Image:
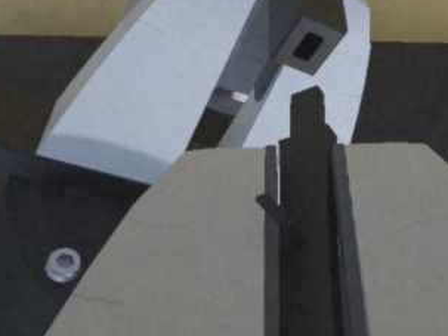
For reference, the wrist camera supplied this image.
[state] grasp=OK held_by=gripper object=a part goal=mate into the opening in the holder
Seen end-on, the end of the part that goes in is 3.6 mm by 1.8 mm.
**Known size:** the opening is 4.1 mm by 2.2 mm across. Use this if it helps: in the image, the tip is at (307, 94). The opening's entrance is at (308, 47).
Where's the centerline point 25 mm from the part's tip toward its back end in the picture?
(309, 310)

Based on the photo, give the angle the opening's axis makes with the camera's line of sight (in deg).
39°

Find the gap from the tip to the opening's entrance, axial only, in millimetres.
6.7 mm

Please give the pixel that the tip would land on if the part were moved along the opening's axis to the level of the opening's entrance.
(304, 56)

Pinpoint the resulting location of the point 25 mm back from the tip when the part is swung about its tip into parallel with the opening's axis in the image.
(321, 308)

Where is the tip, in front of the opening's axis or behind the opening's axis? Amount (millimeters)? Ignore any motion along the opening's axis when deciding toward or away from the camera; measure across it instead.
Behind, 1.4 mm

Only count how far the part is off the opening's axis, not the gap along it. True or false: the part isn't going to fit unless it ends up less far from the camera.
True

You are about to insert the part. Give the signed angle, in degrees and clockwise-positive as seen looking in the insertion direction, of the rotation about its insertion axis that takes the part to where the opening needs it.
-32°

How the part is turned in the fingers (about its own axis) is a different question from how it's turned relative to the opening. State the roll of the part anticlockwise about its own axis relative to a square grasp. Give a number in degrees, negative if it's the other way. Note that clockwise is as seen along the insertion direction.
28

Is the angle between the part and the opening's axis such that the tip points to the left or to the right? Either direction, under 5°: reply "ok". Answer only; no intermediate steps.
ok

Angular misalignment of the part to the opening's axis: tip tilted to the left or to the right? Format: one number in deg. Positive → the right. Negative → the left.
2

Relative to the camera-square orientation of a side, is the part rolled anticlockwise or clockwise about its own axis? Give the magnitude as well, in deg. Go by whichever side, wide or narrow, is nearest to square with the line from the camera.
Anticlockwise, 27°

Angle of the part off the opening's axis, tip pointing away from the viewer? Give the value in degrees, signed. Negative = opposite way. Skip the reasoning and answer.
-1

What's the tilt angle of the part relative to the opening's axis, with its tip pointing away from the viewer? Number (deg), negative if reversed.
-1
